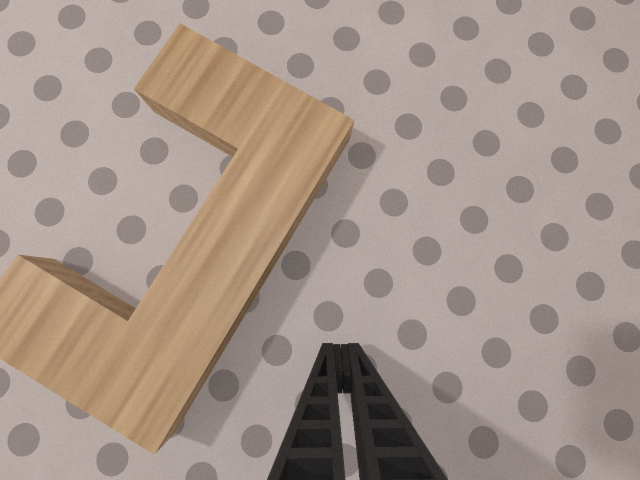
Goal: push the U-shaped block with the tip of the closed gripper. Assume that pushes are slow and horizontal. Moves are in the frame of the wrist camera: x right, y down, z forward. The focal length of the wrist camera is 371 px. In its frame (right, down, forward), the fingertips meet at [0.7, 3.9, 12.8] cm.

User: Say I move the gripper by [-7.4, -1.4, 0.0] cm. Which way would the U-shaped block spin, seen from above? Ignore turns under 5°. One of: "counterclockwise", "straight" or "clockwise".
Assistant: clockwise
